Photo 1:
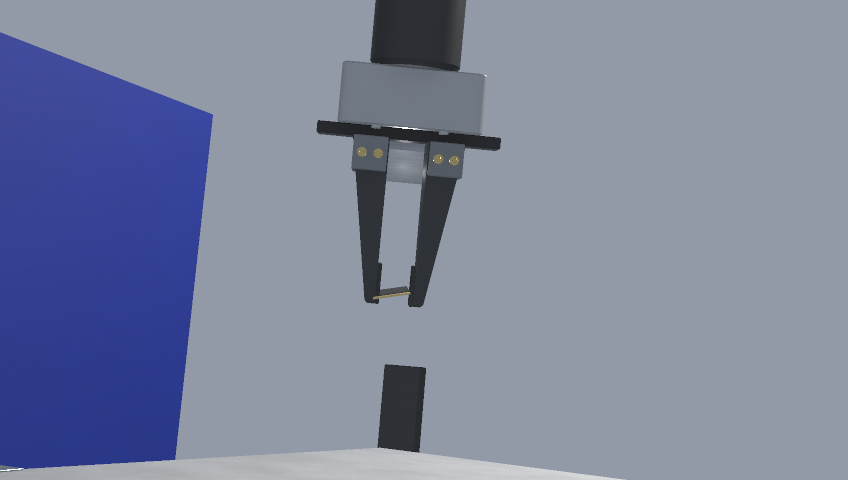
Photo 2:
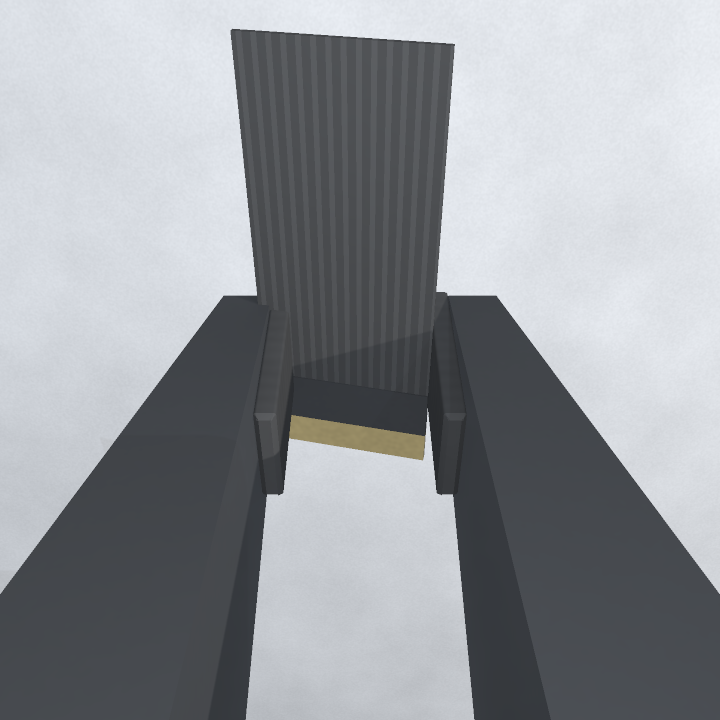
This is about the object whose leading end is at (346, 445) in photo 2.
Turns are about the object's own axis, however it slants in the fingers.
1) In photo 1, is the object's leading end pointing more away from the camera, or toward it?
Toward
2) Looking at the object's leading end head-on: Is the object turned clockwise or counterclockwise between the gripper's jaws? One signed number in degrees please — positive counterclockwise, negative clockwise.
13
